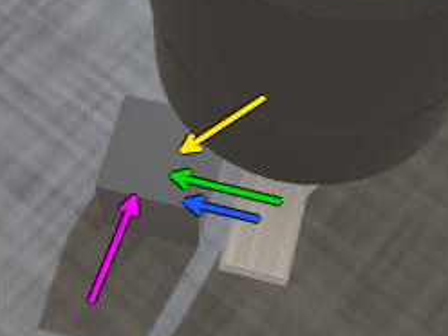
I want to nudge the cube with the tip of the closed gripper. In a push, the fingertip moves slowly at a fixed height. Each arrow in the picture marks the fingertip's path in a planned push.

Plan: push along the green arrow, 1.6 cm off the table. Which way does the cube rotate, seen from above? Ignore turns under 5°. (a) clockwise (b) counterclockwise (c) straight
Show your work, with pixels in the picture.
The push goes from [279, 201] to [173, 175].
In the picture, it goes mostly left.
The center of mass is at [162, 172].
The push's line passes through the center of mass.
Pushing left, through the center of mass, slides it with almost no turn.
Answer: c
